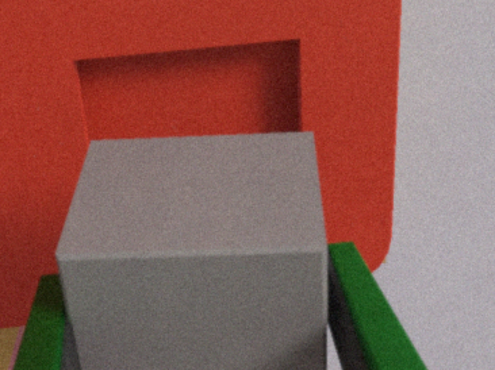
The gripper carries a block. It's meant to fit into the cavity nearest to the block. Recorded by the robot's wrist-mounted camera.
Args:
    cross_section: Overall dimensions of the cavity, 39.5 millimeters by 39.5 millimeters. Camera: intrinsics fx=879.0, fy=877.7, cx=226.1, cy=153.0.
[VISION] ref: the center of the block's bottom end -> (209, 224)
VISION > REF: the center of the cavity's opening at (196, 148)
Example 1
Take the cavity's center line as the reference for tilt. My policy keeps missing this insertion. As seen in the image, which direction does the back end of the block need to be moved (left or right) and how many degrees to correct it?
Right, 7 degrees
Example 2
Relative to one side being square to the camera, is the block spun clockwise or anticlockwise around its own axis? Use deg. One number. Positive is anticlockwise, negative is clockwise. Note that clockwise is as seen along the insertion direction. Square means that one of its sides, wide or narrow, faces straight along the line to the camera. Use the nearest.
7
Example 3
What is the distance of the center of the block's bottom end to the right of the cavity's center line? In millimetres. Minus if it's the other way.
0
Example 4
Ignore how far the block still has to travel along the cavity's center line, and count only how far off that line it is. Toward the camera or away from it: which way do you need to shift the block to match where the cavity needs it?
Toward
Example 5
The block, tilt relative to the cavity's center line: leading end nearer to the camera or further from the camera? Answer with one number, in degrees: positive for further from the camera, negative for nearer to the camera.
0
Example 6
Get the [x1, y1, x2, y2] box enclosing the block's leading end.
[95, 133, 311, 305]
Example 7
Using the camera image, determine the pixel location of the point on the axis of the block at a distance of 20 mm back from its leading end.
(203, 302)
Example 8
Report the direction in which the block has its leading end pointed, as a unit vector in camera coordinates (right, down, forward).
[0.02, -0.51, 0.86]
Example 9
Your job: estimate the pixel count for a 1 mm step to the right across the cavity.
5.4
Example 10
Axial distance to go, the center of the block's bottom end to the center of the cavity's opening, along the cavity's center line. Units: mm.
18 mm
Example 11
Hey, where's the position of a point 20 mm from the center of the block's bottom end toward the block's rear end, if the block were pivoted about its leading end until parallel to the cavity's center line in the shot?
(220, 299)
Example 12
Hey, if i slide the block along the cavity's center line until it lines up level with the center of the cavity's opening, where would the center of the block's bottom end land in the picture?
(201, 171)
